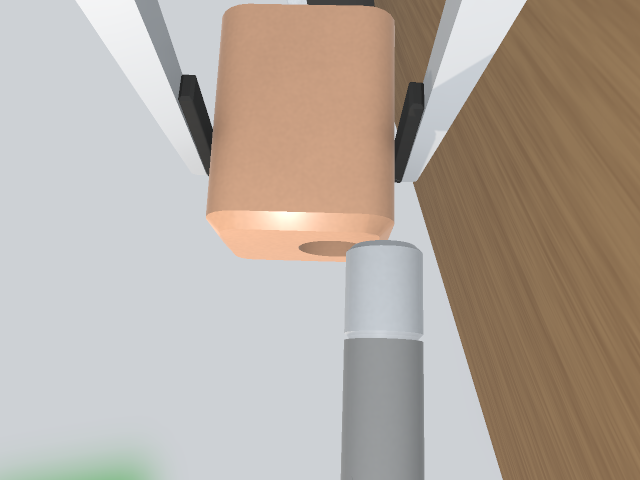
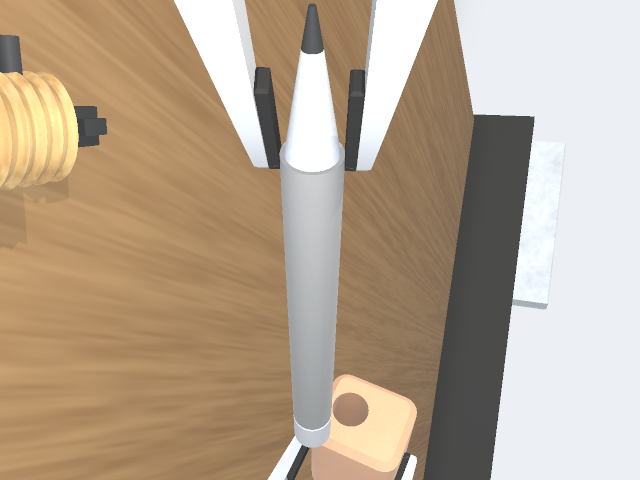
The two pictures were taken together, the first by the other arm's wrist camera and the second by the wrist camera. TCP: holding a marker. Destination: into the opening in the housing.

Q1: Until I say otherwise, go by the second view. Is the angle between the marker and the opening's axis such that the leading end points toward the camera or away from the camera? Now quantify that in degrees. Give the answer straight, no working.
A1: 0.1° toward
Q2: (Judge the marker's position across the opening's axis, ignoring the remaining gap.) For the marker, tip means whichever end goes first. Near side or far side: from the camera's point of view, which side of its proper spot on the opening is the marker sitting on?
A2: Near side
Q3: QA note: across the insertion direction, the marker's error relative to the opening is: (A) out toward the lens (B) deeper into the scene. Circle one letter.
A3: A
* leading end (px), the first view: (384,247)
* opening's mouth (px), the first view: (333,249)
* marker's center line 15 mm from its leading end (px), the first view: (383,349)
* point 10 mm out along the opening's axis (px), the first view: (331,306)
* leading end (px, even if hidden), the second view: (312,431)
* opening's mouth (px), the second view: (350,409)
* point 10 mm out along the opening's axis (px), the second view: (352,394)
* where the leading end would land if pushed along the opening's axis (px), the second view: (312,434)
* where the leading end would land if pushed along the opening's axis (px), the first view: (384,230)
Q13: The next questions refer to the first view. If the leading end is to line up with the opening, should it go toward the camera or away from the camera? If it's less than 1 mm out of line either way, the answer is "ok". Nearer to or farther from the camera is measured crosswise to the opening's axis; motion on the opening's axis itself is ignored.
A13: away
